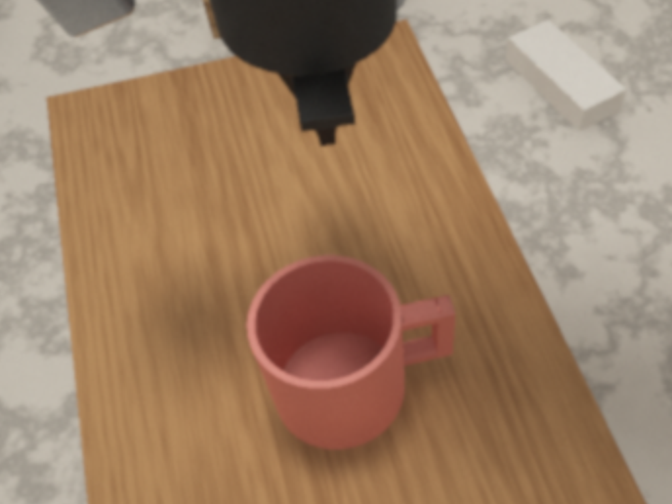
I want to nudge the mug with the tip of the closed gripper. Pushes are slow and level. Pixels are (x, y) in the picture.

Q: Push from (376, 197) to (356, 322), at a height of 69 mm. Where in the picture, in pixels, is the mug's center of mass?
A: (345, 358)

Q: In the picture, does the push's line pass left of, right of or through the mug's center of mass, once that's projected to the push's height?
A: Right of it

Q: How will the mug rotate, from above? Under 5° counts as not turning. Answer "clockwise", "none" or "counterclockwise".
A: clockwise
